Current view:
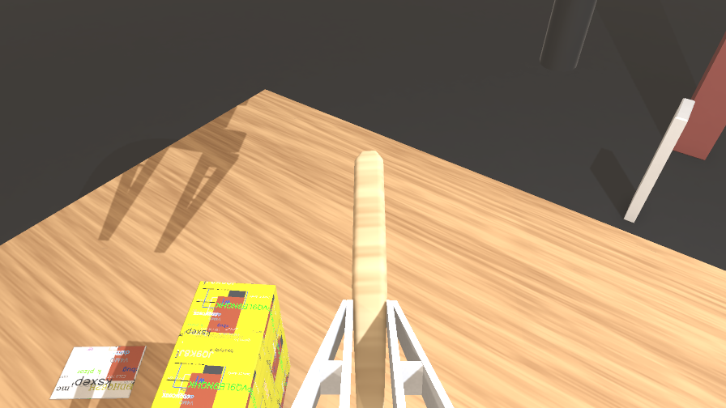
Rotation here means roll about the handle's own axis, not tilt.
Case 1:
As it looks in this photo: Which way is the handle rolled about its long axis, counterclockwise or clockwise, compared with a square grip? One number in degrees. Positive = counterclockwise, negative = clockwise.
+5
